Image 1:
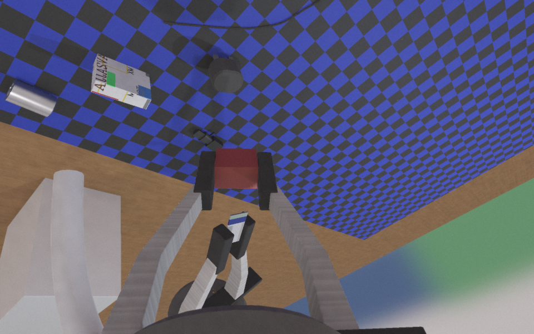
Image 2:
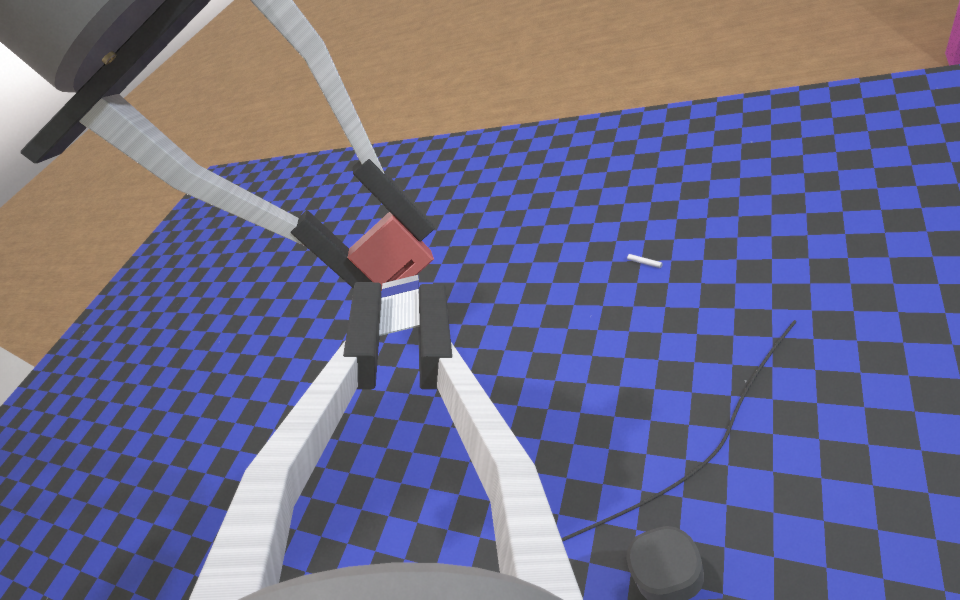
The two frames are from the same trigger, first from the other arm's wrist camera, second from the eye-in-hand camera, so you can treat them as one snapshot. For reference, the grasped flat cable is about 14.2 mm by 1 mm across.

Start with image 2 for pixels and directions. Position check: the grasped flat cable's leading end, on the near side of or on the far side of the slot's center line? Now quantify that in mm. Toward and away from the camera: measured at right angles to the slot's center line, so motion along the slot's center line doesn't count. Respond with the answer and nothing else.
Near side, 7.0 mm
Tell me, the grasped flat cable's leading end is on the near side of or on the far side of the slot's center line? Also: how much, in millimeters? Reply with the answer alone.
Near side, 7.0 mm
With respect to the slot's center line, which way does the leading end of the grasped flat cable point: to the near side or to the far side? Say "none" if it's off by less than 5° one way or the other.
Near side
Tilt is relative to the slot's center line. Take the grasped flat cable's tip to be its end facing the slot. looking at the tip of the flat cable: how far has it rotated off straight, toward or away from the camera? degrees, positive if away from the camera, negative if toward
-12°
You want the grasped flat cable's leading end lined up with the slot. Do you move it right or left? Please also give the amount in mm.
Right, 0.1 mm
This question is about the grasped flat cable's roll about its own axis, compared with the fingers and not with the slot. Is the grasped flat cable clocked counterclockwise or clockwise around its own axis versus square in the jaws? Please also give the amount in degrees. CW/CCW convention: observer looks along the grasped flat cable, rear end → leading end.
Counterclockwise, 18°
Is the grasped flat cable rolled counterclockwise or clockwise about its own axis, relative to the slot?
Clockwise
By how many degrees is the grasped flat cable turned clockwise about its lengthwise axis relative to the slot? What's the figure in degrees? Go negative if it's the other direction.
26
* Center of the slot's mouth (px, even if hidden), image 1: (234, 173)
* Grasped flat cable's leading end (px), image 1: (239, 213)
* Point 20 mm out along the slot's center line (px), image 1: (233, 197)
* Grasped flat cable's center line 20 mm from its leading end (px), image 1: (233, 232)
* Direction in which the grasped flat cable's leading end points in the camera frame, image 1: [0.26, -0.79, -0.56]
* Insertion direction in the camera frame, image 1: [0.06, -0.87, -0.48]
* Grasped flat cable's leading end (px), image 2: (400, 280)
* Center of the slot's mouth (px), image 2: (400, 273)
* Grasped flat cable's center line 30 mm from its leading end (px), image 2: (399, 325)
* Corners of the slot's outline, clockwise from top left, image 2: (385, 282), (411, 259), (414, 263), (389, 286)
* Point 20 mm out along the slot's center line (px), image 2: (402, 288)
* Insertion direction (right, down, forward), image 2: [-0.17, -0.35, 0.92]
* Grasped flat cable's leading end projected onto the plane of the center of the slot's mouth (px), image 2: (398, 257)
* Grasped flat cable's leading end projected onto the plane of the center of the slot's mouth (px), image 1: (239, 177)
